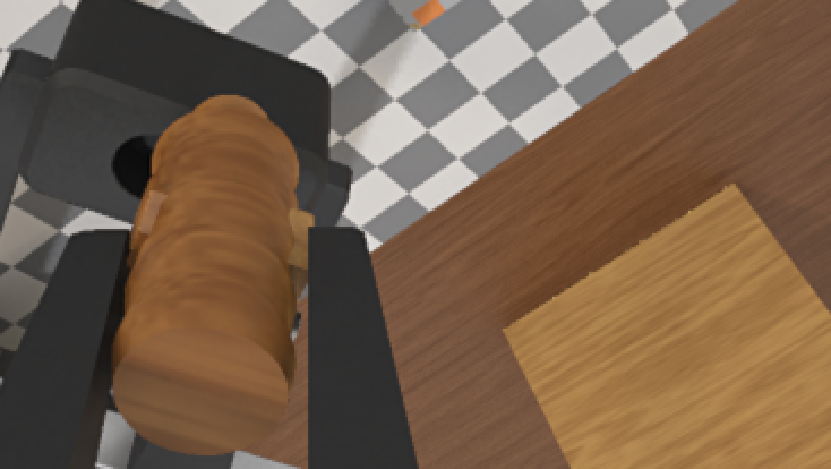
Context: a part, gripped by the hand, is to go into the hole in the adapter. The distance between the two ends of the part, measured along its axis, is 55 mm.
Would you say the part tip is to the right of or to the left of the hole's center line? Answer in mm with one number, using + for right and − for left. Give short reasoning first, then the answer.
Tip at (229, 129), hole at (154, 169)
Gap along the axis ≈ 0.6 mm
Pushed straight in, it lands at (230, 127)
Its miss has a component of 65.5 px right
Scale that way ≈ 6.65 px/mm
Offset = 65.5 / 6.65 = 9.8 mm
Answer: 9.8
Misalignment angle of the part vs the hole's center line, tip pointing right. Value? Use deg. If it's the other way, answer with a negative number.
-1
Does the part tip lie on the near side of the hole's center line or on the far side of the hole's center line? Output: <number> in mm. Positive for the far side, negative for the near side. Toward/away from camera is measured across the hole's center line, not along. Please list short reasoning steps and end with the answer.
Tip at (229, 129), hole at (154, 169)
Gap along the axis ≈ 0.6 mm
Pushed straight in, it lands at (230, 127)
Its miss has a component of 56.8 px to the near side
Scale that way ≈ 5.32 px/mm
Offset = 56.8 / 5.32 = 10.7 mm
Answer: -10.7
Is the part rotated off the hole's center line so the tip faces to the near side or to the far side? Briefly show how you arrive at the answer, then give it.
If it were straight, the part would be seen about 35° from end-on
It's seen about 32° from end-on
Its tail end leans 35 - 32 = 3° to the near side, so its tip points to the far side
Answer: Far side
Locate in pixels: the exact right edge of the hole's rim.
(196, 178)
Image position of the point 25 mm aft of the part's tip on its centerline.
(218, 229)
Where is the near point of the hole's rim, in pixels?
(160, 136)
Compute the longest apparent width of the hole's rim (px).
85
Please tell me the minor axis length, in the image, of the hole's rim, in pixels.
66
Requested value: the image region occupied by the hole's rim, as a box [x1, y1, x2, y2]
[112, 135, 196, 202]
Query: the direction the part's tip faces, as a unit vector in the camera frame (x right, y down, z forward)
[0.01, -0.54, 0.84]
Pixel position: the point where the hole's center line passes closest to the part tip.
(154, 172)
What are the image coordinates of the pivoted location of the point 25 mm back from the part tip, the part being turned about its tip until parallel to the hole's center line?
(212, 238)
